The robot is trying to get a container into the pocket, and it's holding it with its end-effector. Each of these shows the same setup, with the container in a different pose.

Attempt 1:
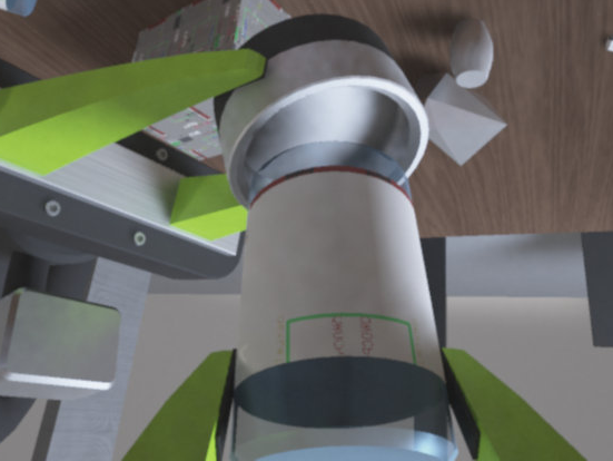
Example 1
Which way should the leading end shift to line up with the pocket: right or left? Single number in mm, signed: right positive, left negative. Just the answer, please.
3.0
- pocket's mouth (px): (331, 162)
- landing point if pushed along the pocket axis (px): (322, 175)

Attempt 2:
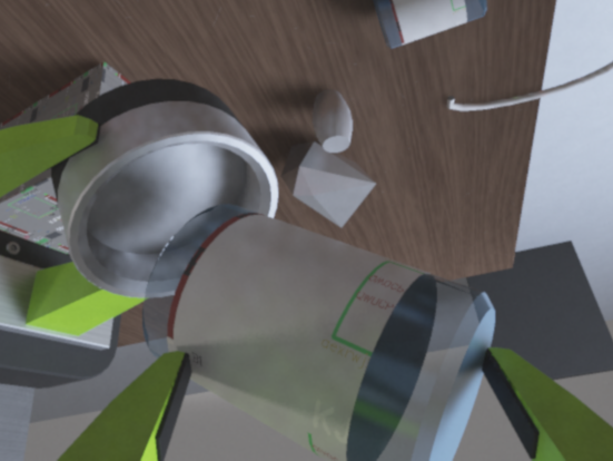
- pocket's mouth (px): (182, 223)
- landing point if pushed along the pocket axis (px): (185, 245)

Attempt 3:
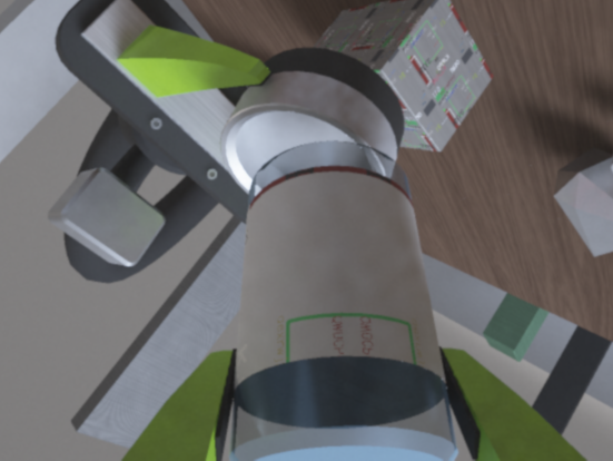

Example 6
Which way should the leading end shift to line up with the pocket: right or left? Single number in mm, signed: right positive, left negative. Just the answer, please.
-8.4
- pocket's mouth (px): (300, 172)
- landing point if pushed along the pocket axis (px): (345, 145)

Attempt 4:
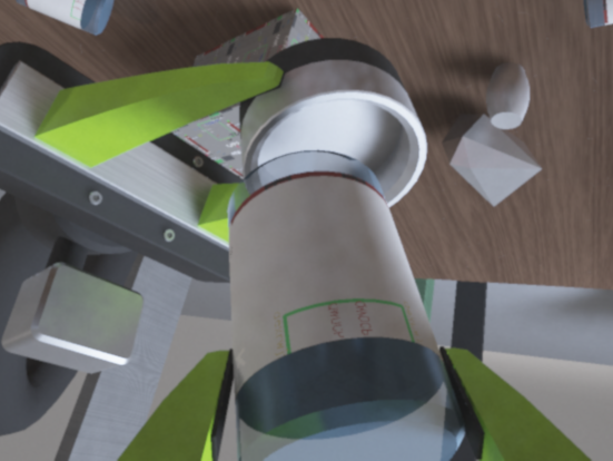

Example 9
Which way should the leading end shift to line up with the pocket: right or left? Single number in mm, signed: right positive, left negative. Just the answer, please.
9.4
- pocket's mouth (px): (335, 168)
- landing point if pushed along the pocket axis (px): (298, 166)

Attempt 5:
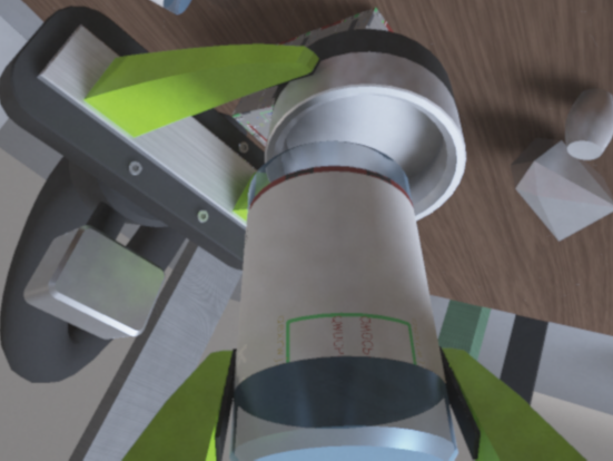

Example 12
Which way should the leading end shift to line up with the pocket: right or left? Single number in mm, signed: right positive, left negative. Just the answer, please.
8.1
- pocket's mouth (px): (363, 168)
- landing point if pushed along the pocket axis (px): (329, 166)

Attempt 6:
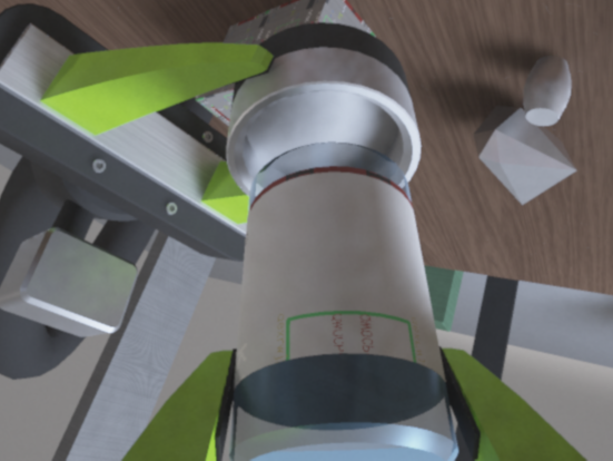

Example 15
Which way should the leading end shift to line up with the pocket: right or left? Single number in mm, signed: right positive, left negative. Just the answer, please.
-0.9
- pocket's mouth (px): (323, 161)
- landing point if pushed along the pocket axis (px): (326, 157)

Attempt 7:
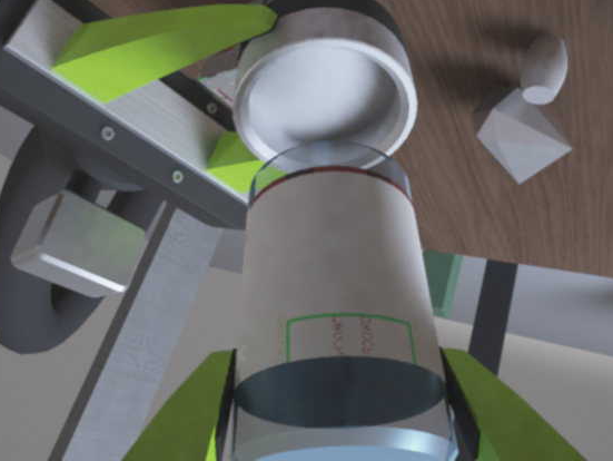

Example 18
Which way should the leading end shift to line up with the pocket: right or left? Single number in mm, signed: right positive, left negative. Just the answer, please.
0.0
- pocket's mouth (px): (324, 118)
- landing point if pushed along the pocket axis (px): (324, 118)

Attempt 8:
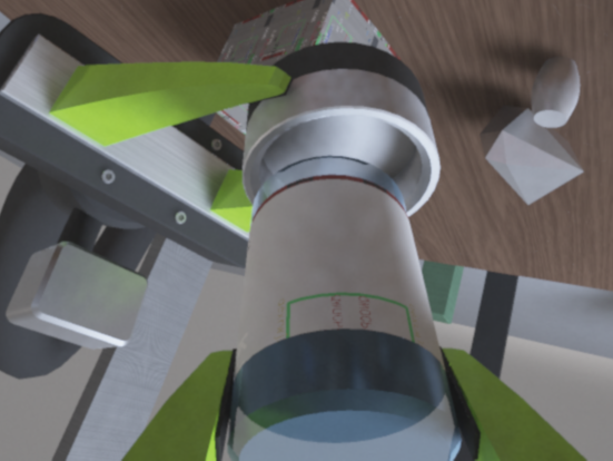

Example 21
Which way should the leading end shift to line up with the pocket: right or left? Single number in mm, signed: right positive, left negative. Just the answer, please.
3.5
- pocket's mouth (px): (340, 182)
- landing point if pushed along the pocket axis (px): (326, 191)
